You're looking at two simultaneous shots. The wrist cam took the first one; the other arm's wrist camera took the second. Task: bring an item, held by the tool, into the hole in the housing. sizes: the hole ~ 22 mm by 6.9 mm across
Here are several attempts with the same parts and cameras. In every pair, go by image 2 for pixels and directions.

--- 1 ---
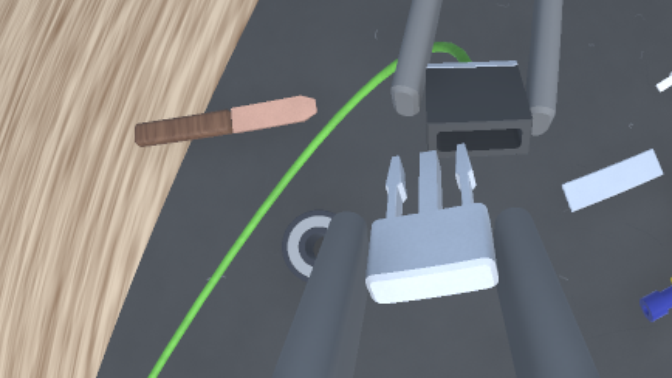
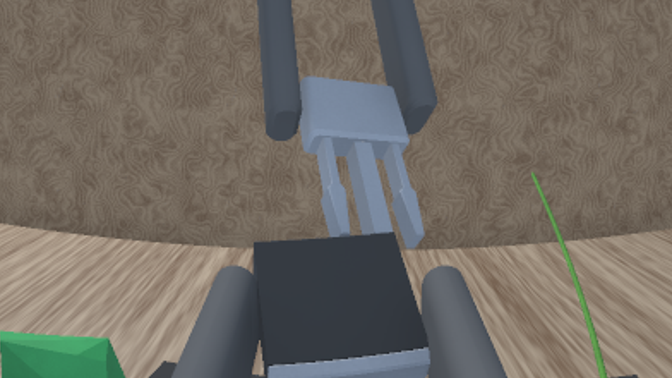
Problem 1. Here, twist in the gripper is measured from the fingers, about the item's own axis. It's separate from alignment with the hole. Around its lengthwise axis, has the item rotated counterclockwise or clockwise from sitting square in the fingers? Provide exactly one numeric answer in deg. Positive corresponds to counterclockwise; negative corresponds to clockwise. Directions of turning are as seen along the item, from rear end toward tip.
11.5

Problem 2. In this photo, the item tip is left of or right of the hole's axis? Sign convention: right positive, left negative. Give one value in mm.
11.8

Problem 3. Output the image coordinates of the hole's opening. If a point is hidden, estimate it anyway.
(322, 254)

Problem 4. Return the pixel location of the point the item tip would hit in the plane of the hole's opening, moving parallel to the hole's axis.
(383, 256)

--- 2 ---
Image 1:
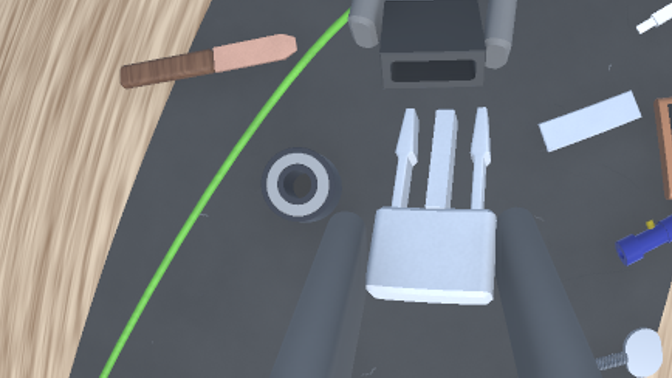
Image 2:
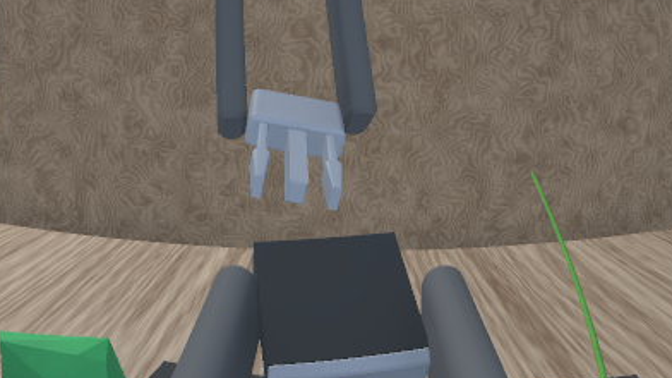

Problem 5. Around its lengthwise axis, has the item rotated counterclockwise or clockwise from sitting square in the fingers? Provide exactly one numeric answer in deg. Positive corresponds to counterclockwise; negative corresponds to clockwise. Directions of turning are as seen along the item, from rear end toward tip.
9.7

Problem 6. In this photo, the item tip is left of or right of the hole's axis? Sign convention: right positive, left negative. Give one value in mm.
-2.8

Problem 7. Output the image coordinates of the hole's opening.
(322, 254)

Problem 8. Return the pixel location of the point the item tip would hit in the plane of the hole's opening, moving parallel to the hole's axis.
(307, 255)

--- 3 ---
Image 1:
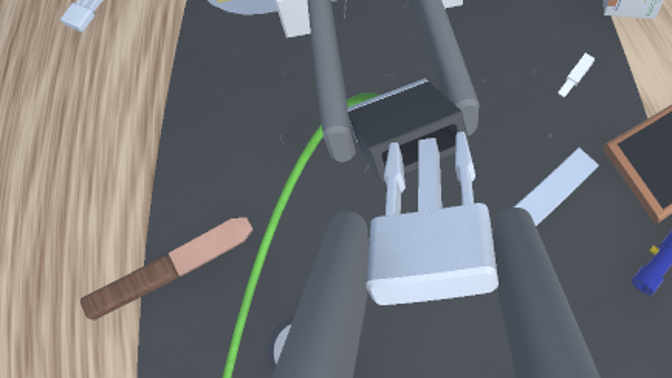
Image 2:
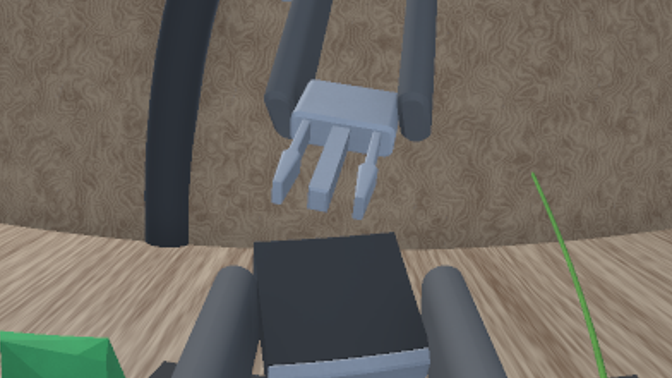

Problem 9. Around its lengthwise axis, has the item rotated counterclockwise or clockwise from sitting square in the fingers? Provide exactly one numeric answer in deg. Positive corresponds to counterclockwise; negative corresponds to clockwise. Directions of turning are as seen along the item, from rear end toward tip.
10.0

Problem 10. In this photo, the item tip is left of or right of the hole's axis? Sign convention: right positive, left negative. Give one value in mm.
1.1

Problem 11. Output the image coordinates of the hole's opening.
(322, 254)

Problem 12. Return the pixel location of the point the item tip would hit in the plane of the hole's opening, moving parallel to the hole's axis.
(324, 237)

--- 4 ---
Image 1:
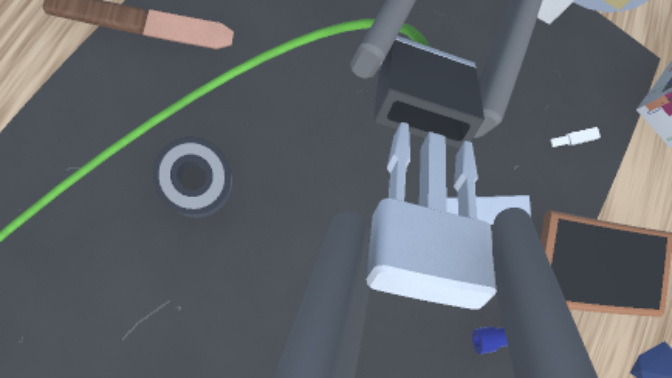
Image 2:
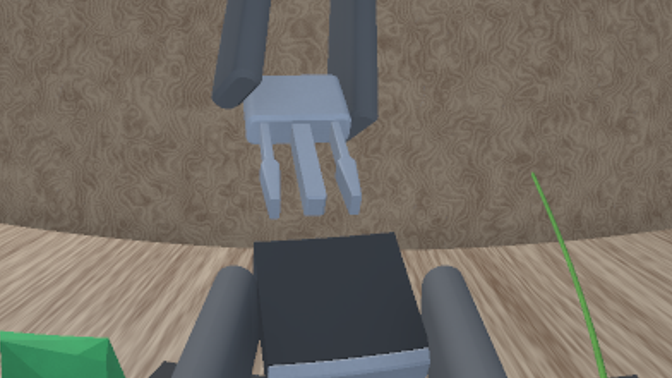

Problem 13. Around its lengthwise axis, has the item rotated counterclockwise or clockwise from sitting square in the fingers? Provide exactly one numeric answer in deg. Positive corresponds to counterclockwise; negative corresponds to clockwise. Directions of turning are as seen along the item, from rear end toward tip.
-22.7

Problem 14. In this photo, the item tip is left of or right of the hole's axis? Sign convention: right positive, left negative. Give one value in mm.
0.6

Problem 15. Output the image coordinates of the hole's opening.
(322, 254)

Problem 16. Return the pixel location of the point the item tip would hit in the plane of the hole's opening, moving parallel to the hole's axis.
(323, 247)
